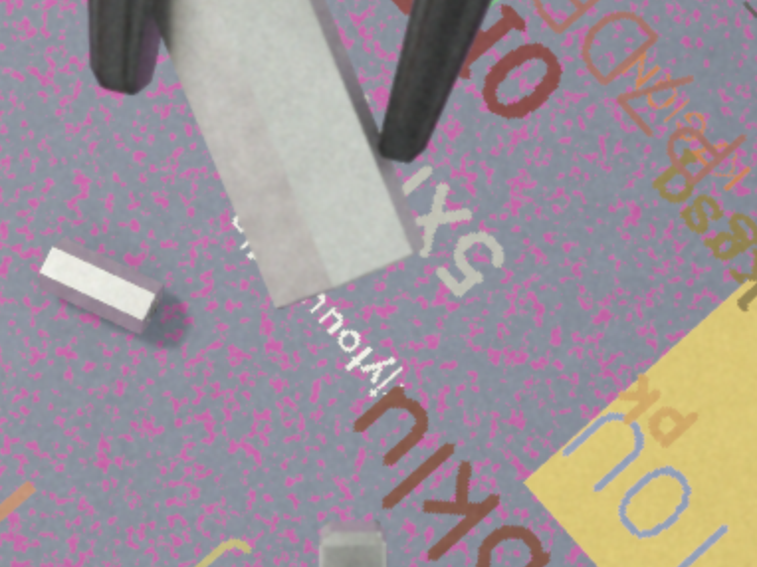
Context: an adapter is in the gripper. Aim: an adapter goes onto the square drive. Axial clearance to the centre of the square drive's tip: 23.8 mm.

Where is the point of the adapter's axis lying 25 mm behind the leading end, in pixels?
(247,24)
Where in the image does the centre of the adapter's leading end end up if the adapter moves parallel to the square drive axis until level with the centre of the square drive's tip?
(355,530)
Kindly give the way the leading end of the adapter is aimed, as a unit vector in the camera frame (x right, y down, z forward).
[0.38, 0.92, 0.08]
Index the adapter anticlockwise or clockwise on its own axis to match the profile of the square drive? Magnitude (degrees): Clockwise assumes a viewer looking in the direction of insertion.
anticlockwise, 13°
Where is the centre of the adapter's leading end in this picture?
(353,278)
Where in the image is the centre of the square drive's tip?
(352,526)
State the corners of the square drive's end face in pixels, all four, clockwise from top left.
(326,520), (379,520), (380,533), (324,533)
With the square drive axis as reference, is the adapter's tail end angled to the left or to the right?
left
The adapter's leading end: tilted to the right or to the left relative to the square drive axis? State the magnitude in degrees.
right, 22°
